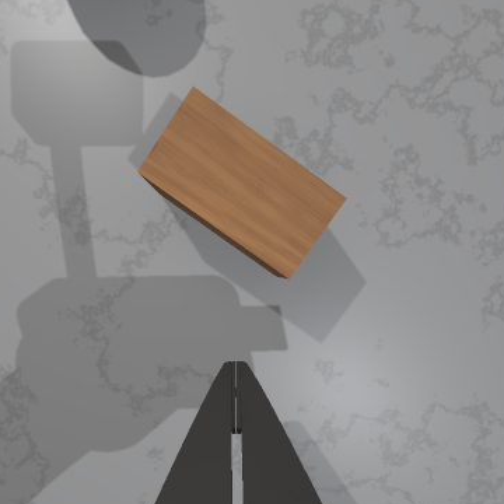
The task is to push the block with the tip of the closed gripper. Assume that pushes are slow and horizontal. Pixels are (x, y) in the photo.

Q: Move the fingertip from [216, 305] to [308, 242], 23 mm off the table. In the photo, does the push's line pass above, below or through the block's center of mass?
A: Below it

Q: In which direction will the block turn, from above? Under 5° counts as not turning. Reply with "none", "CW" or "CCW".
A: CCW
